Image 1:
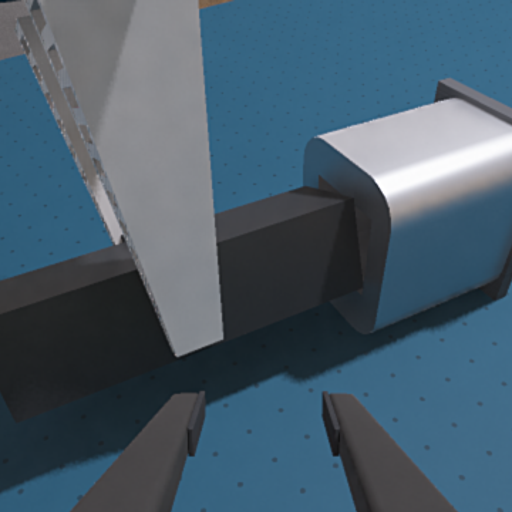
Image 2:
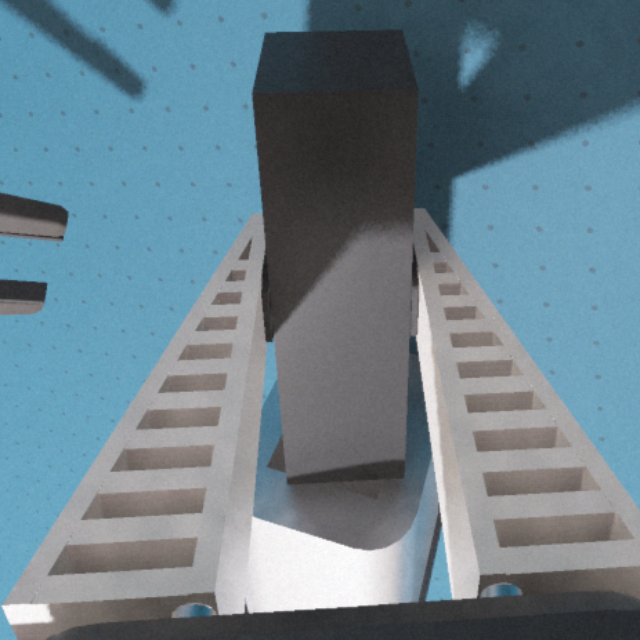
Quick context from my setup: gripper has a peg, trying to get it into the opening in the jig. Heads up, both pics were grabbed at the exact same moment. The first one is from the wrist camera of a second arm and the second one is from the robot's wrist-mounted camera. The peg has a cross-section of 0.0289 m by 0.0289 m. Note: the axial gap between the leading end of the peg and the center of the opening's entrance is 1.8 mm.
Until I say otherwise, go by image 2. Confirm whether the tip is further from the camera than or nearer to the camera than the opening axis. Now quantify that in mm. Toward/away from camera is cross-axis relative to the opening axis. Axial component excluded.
0 mm

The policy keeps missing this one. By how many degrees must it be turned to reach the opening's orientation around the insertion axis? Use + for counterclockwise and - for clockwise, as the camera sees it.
-20°

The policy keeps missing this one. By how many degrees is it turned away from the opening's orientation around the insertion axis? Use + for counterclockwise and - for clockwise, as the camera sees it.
20°
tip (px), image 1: (333, 235)
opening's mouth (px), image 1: (340, 235)
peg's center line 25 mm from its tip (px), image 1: (265, 258)
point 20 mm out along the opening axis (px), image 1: (286, 254)
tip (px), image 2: (344, 430)
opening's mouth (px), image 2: (340, 433)
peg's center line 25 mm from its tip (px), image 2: (342, 362)
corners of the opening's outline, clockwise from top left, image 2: (309, 377), (407, 402), (377, 499), (266, 467)
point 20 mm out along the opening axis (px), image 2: (338, 380)
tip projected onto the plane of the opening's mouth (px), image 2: (344, 434)
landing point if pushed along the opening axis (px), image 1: (338, 233)

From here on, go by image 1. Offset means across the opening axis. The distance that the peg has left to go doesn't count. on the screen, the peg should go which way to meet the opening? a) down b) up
a

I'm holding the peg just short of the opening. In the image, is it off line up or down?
up
